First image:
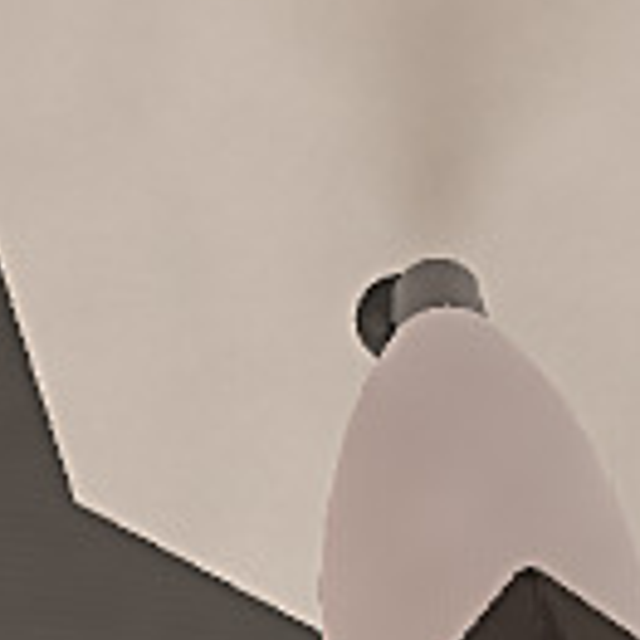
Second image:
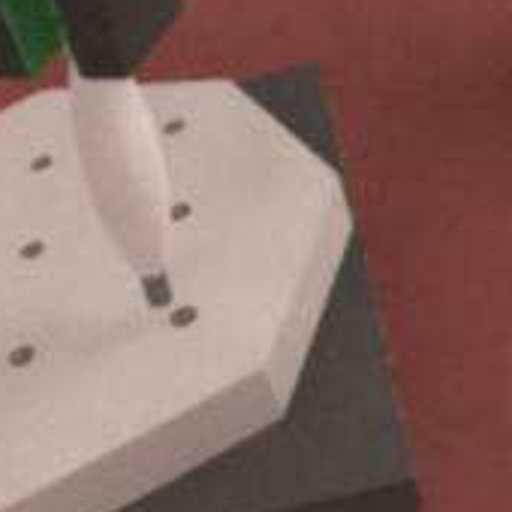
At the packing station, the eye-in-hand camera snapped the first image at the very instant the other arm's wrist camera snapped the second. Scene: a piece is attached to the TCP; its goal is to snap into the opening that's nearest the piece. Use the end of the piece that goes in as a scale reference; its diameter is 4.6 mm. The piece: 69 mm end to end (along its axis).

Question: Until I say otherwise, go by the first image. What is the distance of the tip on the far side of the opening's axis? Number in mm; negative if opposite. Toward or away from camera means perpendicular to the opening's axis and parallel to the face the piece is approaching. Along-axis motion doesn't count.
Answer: -2.5

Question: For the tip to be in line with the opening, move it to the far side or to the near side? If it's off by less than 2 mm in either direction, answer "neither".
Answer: Far side

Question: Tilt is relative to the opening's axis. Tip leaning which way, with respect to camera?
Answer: Toward the camera.

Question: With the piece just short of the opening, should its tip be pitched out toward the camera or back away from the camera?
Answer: Back away from the camera

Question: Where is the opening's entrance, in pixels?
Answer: (403, 319)

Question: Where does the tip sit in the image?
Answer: (436, 296)

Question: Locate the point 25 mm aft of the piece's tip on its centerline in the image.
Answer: (476, 556)

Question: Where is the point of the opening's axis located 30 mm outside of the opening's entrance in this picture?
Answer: (438, 578)

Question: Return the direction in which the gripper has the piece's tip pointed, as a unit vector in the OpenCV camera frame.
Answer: [0.03, -0.31, 0.95]

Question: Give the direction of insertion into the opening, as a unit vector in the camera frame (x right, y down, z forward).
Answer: [0.03, -0.22, 0.97]

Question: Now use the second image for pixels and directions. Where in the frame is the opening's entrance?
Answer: (183, 316)

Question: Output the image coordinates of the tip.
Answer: (160, 299)

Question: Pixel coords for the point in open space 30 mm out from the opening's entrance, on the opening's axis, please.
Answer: (128, 181)

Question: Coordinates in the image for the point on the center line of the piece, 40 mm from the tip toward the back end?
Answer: (105, 102)

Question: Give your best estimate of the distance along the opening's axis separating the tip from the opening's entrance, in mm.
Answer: 4.0 mm

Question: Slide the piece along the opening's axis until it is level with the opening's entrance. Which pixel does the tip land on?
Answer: (167, 316)

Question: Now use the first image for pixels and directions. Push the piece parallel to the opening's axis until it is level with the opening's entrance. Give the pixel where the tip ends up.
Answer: (431, 271)

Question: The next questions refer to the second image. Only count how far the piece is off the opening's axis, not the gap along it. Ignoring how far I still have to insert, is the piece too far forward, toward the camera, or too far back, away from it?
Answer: It's too far back.

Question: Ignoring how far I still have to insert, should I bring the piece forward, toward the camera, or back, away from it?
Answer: I should bring it forward.
